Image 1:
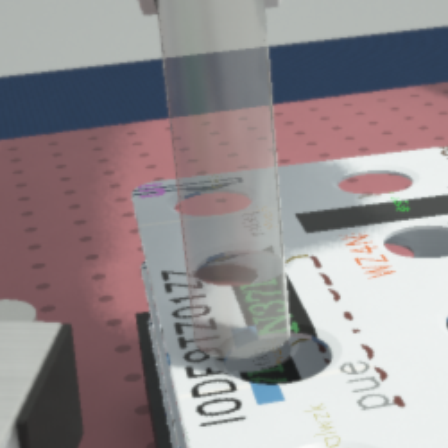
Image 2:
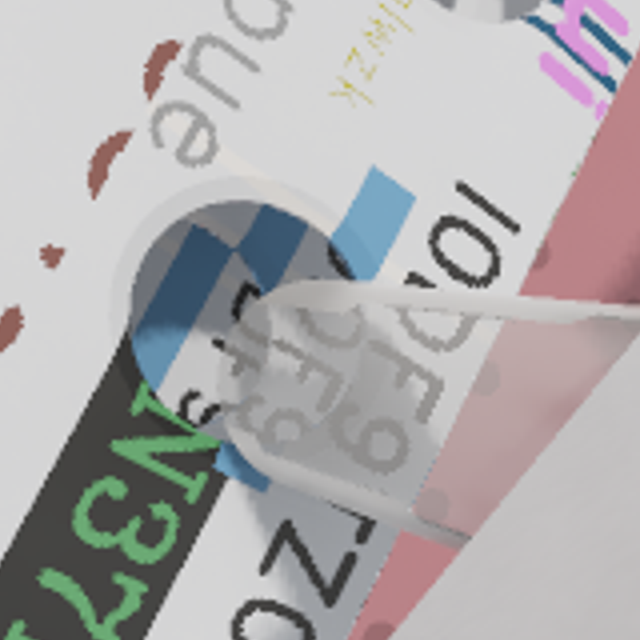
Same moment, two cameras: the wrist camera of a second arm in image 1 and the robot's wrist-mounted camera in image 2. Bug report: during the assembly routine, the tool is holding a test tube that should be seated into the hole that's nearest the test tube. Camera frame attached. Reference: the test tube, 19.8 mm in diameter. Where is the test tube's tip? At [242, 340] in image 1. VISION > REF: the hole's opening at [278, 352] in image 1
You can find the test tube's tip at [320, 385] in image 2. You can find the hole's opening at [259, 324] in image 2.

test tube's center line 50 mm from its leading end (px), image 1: [219, 99]
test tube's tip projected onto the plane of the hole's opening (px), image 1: [243, 352]
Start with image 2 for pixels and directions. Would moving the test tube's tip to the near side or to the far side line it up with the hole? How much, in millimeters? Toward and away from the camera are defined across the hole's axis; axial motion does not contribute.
near side, 4.6 mm
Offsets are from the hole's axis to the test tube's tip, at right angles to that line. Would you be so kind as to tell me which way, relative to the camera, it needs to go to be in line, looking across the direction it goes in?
Toward the camera
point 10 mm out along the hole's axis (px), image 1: [274, 309]
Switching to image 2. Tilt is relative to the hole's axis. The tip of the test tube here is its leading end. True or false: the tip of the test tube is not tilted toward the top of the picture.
False
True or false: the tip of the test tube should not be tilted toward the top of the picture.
True
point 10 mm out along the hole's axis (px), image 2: [304, 324]
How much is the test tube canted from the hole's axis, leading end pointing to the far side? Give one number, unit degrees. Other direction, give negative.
2.3
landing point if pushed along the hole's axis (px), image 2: [308, 385]
